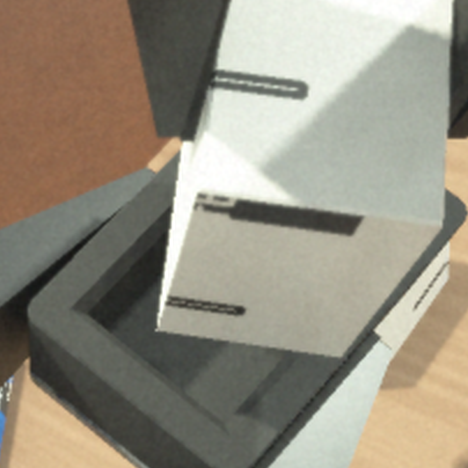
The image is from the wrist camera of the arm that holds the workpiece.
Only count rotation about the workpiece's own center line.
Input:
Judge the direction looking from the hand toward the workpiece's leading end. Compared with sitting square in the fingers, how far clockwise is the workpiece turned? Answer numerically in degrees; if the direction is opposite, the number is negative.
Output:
9
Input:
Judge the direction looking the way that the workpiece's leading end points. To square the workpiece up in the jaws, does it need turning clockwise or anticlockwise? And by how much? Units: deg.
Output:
Anticlockwise, 9°
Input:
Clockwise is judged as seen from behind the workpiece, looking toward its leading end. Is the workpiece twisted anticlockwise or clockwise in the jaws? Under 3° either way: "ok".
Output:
Clockwise
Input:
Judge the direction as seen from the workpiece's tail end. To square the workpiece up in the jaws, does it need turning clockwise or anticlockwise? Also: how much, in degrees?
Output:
Anticlockwise, 9°
